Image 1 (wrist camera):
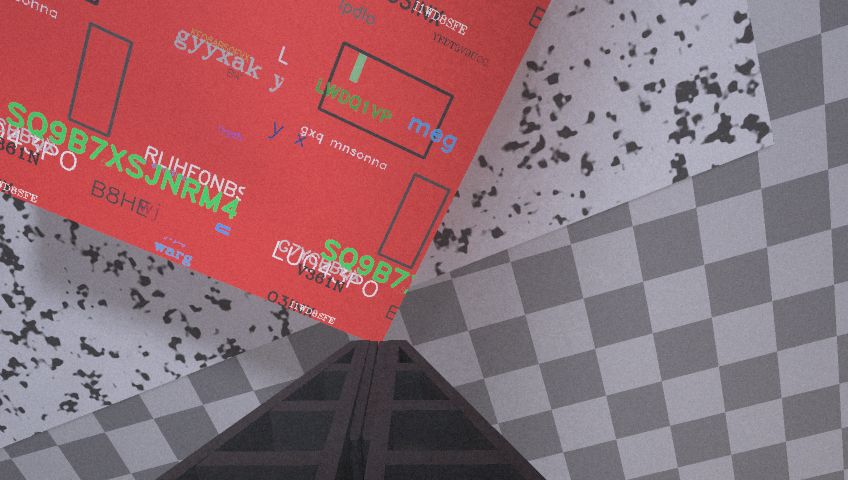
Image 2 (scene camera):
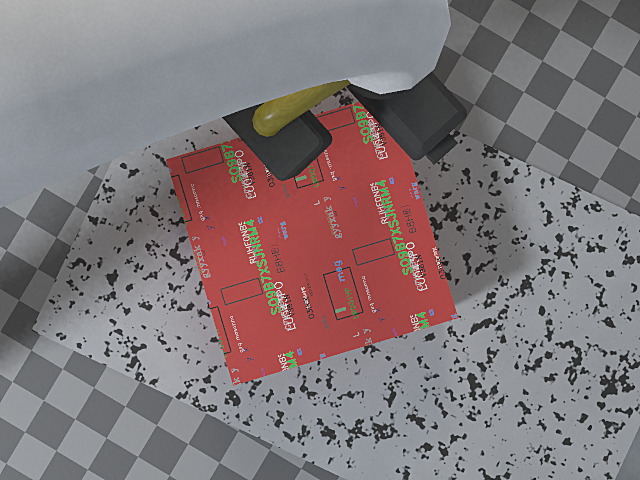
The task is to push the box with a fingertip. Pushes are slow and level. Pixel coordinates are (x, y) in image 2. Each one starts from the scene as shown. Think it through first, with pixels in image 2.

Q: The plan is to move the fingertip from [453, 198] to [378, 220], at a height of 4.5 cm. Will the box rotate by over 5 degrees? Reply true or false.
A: Center of mass: [312, 239]
Looking along the push, its line passes 0.1 cm left of the center of mass.
That leaves almost no lever to turn it.
Answer: false

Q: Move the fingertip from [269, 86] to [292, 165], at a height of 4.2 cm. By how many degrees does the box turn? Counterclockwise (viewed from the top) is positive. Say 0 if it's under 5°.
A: Center of mass: [312, 239]
Looking along the push, its line passes 0.2 cm left of the center of mass.
That leaves almost no lever to turn it.
Answer: 0

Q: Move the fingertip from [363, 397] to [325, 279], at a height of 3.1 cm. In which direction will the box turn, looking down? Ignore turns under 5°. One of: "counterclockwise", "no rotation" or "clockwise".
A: Center of mass: [312, 239]
The line of the push goes through the center of mass.
That leaves almost no lever to turn it.
Answer: no rotation

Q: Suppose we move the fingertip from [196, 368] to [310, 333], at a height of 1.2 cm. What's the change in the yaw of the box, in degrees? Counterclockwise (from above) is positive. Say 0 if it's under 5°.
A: Center of mass: [312, 239]
Looking along the push, its line passes 6.3 cm right of the center of mass.
Pushing on the right turns it counterclockwise.
Answer: 27

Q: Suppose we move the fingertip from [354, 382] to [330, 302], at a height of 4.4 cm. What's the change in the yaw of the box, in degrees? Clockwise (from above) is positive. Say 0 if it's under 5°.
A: Center of mass: [312, 239]
The line of the push goes through the center of mass.
That leaves almost no lever to turn it.
Answer: 0
